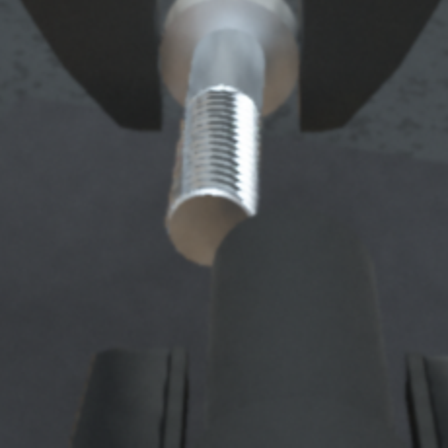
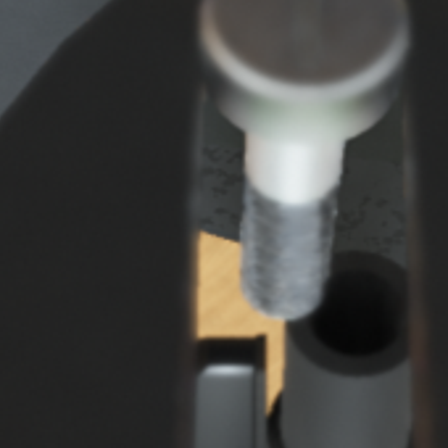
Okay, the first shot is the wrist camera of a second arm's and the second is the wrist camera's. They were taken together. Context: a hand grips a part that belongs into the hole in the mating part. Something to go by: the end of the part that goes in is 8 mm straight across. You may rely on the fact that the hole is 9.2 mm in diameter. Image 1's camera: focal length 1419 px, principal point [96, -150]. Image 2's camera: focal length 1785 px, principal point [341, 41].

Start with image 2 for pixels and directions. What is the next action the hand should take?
Shift the part 6.8 mm right and 0.8 mm away from the camera. Then slide it straight in.
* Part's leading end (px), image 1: [211, 229]
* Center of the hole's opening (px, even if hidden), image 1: [292, 277]
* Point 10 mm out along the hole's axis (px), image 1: [289, 210]
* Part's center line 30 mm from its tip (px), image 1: [227, 72]
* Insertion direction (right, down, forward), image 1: [-0.11, 0.31, -0.95]
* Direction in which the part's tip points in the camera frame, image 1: [-0.13, 0.31, -0.94]
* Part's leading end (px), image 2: [283, 282]
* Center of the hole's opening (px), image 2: [356, 312]
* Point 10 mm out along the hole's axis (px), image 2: [361, 256]
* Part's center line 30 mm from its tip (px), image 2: [299, 84]
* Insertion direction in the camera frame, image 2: [-0.04, 0.61, 0.79]
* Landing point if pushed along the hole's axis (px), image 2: [282, 315]
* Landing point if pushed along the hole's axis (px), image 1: [208, 271]
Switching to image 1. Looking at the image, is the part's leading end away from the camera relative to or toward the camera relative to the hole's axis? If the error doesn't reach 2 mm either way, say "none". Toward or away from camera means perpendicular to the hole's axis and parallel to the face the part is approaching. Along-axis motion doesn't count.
none
